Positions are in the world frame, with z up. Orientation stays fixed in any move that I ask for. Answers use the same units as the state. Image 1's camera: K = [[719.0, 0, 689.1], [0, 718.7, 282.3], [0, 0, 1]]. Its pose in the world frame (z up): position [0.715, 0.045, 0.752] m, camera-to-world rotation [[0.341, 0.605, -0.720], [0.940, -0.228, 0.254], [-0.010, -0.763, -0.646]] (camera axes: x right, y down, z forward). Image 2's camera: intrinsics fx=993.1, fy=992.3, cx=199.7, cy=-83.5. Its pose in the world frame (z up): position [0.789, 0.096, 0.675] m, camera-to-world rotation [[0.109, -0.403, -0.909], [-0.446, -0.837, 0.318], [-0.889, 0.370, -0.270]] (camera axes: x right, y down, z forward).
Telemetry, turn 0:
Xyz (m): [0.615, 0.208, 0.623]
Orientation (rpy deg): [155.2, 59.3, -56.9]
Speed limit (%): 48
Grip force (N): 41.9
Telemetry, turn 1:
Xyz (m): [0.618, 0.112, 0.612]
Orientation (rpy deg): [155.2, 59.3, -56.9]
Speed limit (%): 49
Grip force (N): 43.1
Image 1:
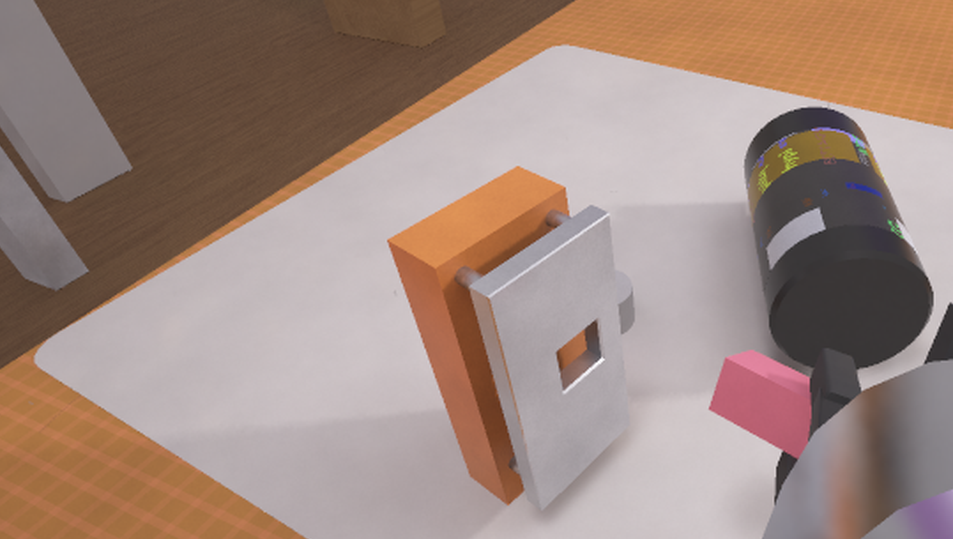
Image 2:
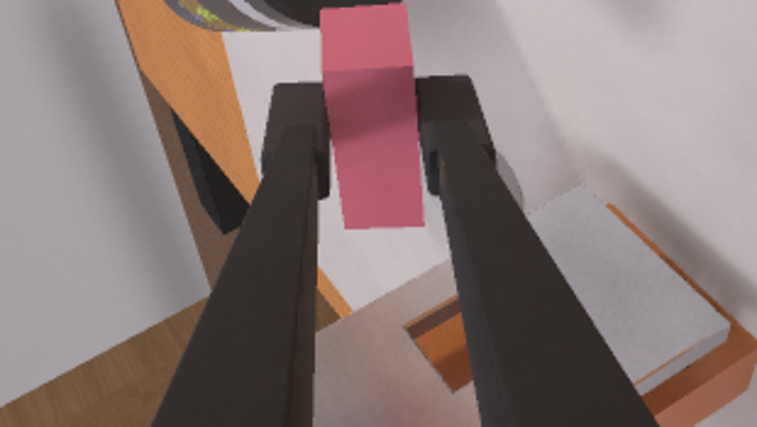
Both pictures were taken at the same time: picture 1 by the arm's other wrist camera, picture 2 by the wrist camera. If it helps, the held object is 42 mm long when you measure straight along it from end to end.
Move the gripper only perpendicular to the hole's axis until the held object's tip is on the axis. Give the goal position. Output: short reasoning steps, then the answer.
Now at [0.618, 0.112, 0.612]
Move by [0.005, -0.008, -0.011]
x: 0.618 + 0.005 = 0.623
y: 0.112 - 0.008 = 0.104
z: 0.612 - 0.011 = 0.601
Final answer: [0.623, 0.104, 0.601]
